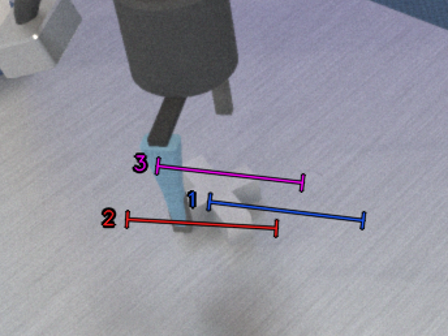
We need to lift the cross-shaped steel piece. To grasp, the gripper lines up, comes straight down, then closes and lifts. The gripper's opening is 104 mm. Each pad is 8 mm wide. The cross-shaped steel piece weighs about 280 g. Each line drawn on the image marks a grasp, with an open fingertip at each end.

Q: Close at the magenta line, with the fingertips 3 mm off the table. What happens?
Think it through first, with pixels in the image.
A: Open fingertips: [157, 166] and [302, 182]
Way in: clear.
The fingers overlap it by 16 mm from their tips.
They only catch its edge, so the first finger pushes it aside.
Answer: A finger catches its edge, and pushes it aside.
